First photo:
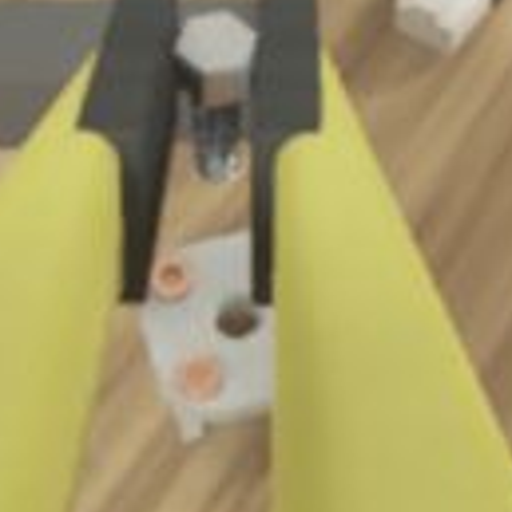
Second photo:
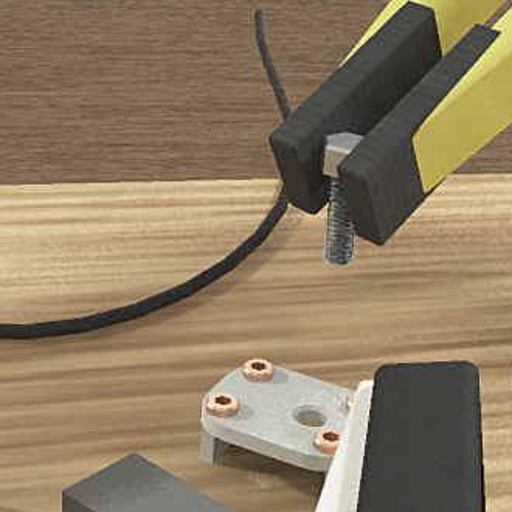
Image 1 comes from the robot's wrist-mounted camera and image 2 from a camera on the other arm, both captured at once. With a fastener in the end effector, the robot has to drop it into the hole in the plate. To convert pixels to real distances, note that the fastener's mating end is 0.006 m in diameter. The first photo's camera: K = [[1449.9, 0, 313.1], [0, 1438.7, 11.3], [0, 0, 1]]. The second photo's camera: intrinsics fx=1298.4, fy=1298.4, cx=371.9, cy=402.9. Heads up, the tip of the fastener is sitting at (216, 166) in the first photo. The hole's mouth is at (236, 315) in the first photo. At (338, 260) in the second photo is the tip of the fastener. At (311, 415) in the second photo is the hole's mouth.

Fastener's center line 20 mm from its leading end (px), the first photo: (216, 64)
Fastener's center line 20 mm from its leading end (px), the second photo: (347, 161)
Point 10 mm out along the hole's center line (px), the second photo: (316, 374)
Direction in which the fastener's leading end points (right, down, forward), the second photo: [-0.10, 0.85, 0.52]
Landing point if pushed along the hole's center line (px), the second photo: (319, 419)
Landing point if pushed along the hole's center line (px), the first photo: (222, 315)

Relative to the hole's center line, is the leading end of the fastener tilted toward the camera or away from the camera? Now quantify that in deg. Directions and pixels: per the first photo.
0 degrees
